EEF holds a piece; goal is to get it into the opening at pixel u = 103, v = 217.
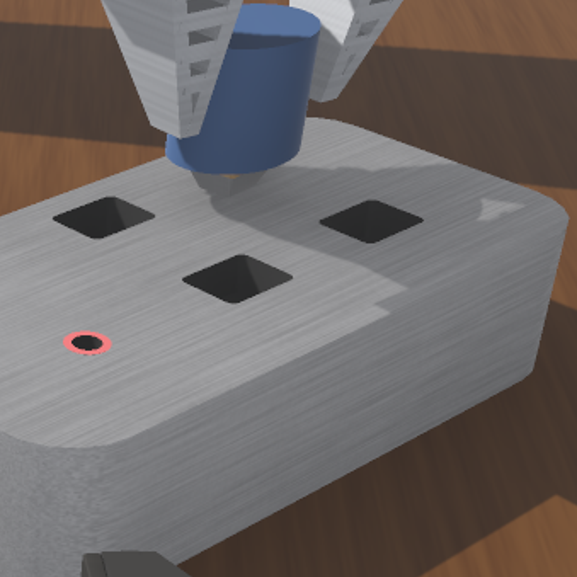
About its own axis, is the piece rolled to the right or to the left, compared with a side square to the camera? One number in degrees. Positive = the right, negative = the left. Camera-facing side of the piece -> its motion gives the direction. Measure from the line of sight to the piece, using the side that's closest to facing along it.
-31
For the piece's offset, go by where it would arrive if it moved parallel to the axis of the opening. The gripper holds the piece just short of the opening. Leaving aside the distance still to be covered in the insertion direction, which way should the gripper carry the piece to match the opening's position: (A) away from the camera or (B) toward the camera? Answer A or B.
B
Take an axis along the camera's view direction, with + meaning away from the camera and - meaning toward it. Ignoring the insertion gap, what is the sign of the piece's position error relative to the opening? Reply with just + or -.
+
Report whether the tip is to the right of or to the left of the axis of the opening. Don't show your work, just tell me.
right
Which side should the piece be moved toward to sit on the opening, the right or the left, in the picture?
left
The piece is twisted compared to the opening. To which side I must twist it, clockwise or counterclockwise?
Clockwise
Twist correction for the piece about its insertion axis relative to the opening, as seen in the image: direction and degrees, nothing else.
clockwise 7°
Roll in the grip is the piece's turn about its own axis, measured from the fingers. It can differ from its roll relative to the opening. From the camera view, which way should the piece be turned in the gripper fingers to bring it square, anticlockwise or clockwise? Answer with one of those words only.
clockwise
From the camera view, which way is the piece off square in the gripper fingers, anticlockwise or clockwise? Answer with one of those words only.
anticlockwise
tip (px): (227, 185)
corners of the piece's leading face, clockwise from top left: (198, 187), (226, 174), (256, 184), (228, 197)
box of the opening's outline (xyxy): [48, 194, 159, 240]
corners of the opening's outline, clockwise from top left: (48, 218), (111, 194), (159, 216), (96, 240)
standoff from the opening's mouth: 0.8 mm
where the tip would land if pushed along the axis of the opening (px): (227, 190)
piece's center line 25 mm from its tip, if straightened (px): (245, 42)
